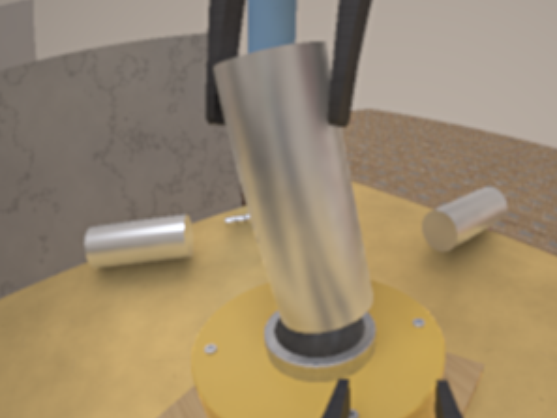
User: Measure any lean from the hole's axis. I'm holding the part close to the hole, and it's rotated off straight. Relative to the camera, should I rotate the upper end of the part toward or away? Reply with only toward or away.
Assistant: toward

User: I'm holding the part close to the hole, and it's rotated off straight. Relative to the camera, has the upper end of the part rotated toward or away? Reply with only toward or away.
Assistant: away

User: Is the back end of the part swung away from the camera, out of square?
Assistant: Yes

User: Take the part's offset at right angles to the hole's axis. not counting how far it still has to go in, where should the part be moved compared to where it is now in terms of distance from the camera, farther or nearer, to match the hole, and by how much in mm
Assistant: farther, 1.6 mm

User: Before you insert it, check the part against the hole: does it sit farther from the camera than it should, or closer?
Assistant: Closer

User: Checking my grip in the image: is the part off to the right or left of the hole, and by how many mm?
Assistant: Right, 2.9 mm

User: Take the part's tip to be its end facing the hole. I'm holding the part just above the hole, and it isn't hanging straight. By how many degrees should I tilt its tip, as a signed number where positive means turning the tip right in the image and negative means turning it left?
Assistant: -9.9°
